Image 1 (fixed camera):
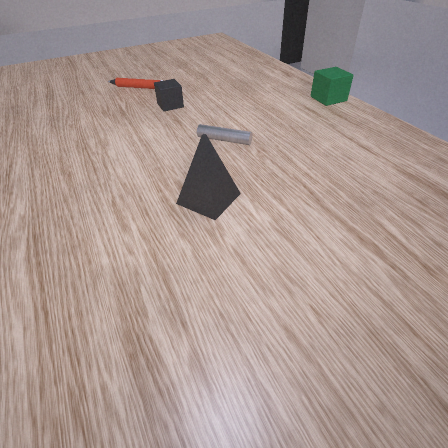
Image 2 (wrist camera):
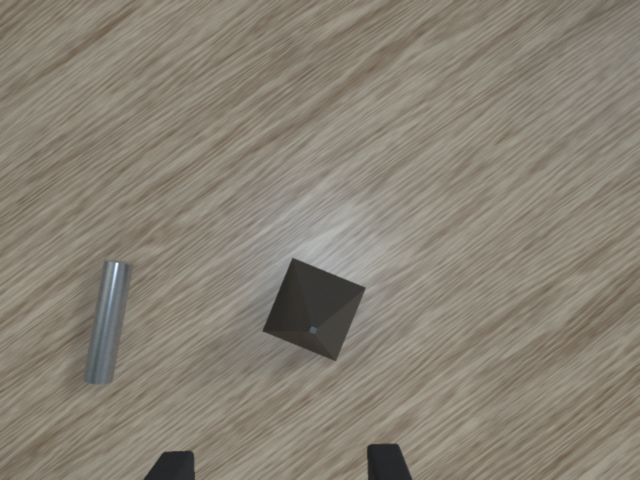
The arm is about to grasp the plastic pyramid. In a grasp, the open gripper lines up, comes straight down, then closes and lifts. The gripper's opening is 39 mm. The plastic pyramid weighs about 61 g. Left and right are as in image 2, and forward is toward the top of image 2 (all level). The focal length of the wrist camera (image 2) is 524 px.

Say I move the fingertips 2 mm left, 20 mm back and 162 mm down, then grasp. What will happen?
The fingers miss it, and close on air.
